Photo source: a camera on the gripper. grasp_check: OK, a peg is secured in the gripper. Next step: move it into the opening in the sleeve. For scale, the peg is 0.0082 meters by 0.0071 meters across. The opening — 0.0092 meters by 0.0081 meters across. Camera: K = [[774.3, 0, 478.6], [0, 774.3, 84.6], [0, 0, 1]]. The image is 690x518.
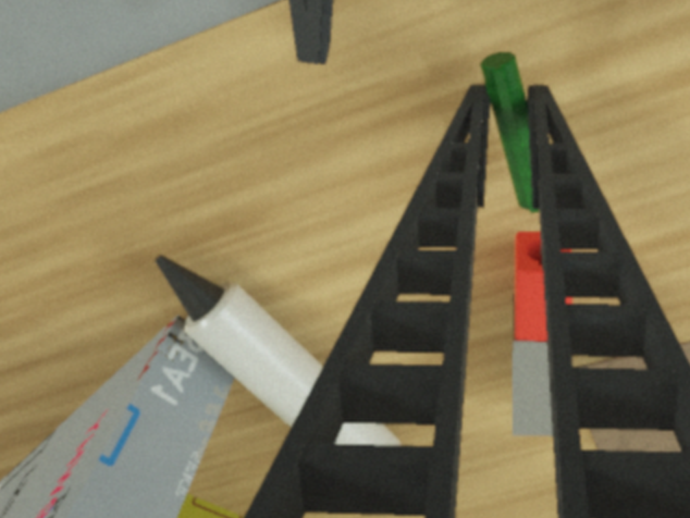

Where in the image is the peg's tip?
(534, 200)
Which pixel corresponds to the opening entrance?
(543, 250)
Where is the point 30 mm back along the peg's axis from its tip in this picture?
(501, 75)
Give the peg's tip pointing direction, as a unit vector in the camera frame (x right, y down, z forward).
[0.24, 0.87, 0.43]
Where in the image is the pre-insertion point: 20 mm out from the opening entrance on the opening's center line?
(546, 174)
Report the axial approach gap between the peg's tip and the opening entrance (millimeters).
16 mm
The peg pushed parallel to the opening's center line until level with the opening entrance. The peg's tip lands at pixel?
(532, 263)
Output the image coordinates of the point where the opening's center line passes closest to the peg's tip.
(545, 189)
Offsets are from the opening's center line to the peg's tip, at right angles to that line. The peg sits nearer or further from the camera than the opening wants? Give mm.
Nearer, 5 mm.
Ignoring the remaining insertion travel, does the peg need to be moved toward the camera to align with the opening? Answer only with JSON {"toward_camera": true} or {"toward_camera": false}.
{"toward_camera": false}
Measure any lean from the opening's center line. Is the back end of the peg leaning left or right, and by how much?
Left, 13°
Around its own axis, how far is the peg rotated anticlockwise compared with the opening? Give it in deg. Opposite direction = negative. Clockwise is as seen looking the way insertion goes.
0
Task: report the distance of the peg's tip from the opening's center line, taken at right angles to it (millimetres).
5 mm
